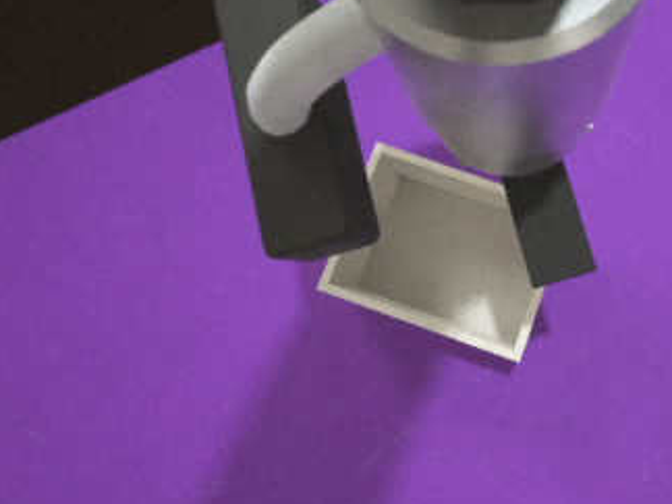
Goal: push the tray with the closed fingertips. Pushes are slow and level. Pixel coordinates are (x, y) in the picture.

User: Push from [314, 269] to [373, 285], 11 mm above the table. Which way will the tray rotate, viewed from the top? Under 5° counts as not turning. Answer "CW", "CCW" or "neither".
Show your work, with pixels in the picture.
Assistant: In the picture, it goes mostly right.
The center of mass is at [453, 254].
The push's line passes below the center of mass.
Pushing right, below the center of mass, turns it counterclockwise.
Answer: CCW
